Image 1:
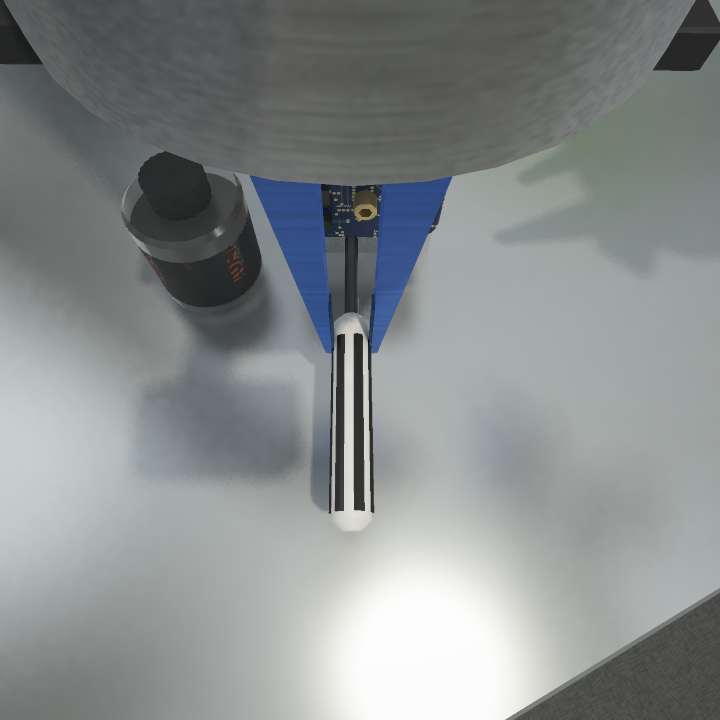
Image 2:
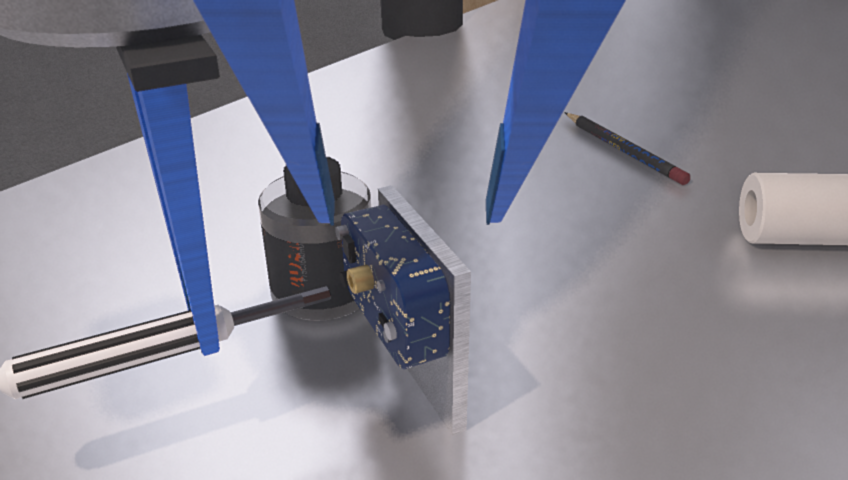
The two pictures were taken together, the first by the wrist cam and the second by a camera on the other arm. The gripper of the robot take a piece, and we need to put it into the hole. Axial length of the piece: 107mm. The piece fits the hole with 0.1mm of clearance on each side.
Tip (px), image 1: [351, 237]
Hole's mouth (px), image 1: [365, 212]
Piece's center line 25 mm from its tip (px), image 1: [351, 292]
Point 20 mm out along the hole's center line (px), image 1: [366, 256]
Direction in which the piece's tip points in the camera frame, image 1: [-0.01, -0.91, 0.41]
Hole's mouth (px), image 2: [351, 281]
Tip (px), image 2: [329, 292]
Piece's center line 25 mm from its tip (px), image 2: [260, 311]
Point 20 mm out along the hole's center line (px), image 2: [296, 296]
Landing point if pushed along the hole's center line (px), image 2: [346, 287]
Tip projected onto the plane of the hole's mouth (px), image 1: [351, 223]
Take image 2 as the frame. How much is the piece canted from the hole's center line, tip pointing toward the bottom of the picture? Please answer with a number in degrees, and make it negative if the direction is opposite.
0
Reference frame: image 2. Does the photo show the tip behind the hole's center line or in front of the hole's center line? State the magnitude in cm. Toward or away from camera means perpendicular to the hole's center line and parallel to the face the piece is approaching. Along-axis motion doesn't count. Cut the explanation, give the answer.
0.8 cm behind
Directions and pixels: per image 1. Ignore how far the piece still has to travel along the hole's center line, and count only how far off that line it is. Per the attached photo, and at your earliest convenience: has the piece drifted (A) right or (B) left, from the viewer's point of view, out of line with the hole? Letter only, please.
B
